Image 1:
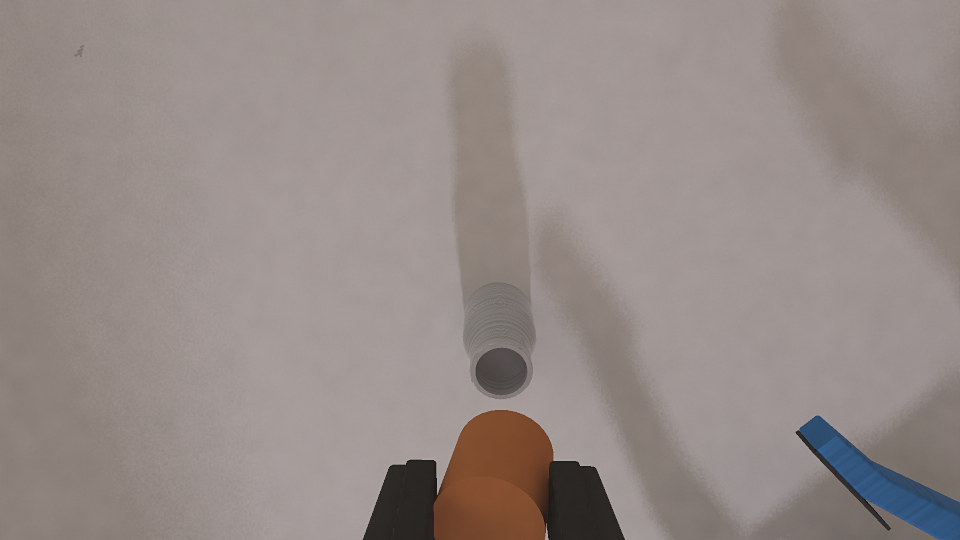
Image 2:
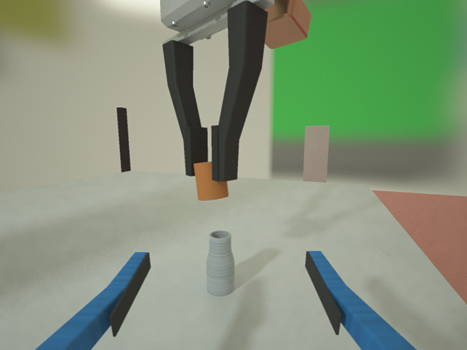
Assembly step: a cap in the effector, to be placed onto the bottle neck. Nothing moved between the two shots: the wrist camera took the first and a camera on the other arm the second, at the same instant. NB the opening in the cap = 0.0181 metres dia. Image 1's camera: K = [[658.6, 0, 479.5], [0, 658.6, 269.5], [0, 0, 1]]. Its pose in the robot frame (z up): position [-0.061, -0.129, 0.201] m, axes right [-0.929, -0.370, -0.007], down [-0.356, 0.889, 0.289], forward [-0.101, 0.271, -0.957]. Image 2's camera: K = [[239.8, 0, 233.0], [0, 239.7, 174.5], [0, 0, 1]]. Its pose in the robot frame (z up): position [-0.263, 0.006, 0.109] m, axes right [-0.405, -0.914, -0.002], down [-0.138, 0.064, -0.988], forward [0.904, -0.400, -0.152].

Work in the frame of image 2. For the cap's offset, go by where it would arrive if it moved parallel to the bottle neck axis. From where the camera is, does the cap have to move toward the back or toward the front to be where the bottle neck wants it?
back
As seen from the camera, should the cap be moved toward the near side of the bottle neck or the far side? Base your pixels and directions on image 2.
far
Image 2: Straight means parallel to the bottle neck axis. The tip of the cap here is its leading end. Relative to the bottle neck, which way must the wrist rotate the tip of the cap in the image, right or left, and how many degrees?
Left, 6 degrees
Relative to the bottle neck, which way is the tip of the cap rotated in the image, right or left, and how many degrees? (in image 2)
Right, 6 degrees
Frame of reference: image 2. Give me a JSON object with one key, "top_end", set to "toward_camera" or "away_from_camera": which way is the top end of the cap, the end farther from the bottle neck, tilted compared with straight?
{"top_end": "away_from_camera"}
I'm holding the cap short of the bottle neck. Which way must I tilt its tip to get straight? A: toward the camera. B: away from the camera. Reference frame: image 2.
B
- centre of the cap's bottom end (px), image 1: [504, 452]
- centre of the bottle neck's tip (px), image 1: [501, 371]
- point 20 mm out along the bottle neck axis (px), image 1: [503, 406]
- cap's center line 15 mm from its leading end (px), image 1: [495, 491]
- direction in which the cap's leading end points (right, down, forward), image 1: [0.17, -0.29, 0.94]
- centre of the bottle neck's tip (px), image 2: [220, 234]
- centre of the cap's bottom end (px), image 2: [213, 197]
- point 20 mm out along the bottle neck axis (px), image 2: [219, 209]
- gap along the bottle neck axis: 30.7 mm
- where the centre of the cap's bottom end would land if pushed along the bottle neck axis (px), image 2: [214, 236]
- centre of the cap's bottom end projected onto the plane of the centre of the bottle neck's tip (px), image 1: [501, 392]
